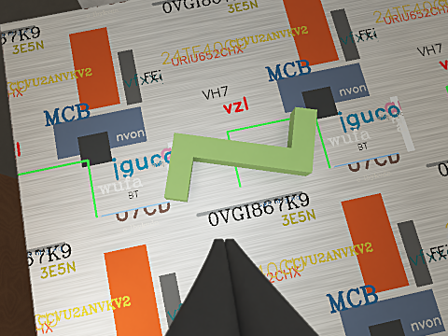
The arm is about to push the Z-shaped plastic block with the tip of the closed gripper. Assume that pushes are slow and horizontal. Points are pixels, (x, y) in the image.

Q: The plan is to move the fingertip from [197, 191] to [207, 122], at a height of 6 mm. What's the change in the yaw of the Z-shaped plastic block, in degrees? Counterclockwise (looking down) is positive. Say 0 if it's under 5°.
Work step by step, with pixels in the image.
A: In the image, it goes mostly up.
The center of mass is at [241, 154].
The push's line passes left of the center of mass.
Pushing up, left of the center of mass, turns it clockwise.
Answer: -27
